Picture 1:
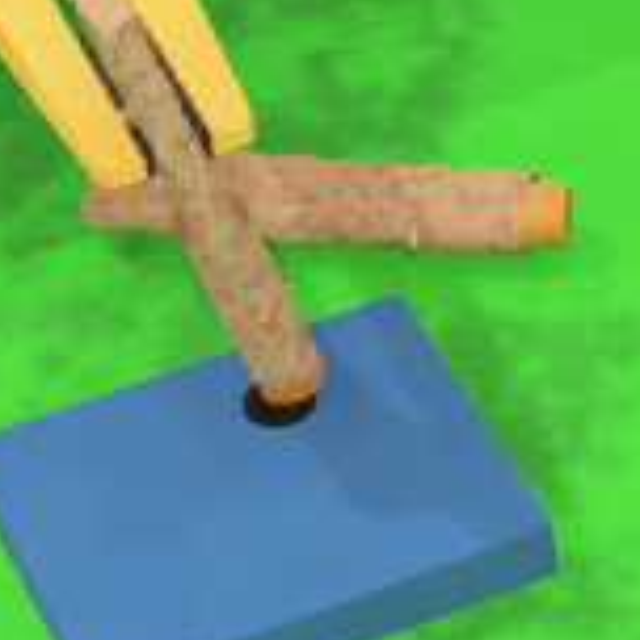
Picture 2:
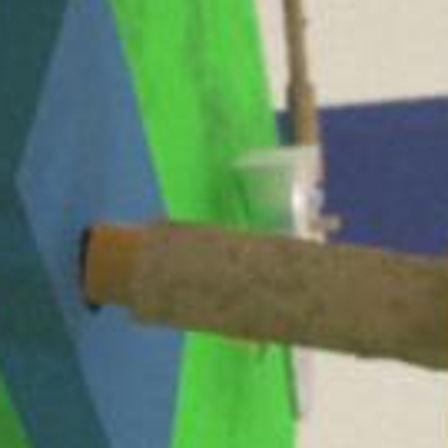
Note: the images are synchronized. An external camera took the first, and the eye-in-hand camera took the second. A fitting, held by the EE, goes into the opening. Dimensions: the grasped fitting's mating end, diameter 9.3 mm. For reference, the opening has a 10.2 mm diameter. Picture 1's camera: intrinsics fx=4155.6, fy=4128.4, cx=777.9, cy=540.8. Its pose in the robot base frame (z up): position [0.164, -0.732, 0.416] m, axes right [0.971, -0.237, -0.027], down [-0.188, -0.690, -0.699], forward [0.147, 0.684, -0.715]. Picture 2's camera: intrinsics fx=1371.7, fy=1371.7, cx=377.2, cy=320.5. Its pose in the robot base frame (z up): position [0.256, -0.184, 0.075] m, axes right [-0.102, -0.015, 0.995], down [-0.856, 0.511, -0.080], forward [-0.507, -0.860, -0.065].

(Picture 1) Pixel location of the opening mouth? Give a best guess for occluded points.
(279, 401)
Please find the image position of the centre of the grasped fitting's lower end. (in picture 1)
(293, 380)
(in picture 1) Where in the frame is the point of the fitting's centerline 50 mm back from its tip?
(154, 109)
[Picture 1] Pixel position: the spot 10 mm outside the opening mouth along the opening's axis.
(270, 347)
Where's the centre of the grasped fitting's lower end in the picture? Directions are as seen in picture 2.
(94, 260)
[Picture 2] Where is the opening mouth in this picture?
(91, 271)
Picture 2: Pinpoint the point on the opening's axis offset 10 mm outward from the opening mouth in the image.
(177, 264)
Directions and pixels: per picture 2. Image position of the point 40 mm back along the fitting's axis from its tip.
(445, 313)
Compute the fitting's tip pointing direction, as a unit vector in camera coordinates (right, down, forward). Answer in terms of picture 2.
[-0.99, -0.15, -0.02]
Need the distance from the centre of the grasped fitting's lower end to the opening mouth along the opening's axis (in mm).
1.2 mm
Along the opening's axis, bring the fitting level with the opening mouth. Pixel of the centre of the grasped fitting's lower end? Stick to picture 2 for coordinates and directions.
(83, 261)
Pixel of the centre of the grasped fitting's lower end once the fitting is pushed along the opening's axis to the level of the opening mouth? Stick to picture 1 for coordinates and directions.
(294, 387)
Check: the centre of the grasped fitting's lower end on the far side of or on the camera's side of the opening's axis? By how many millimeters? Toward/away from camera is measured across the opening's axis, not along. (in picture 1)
Far side, 2.4 mm
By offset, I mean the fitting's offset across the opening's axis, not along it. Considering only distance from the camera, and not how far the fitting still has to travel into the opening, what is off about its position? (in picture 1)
It is too far from the camera
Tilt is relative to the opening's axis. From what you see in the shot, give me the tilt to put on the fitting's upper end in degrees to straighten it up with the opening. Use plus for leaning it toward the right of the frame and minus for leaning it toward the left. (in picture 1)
14°
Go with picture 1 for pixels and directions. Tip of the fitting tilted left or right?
Right
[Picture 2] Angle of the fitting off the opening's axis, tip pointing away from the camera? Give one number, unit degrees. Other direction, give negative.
-4
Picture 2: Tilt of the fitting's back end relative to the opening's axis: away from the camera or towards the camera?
Away
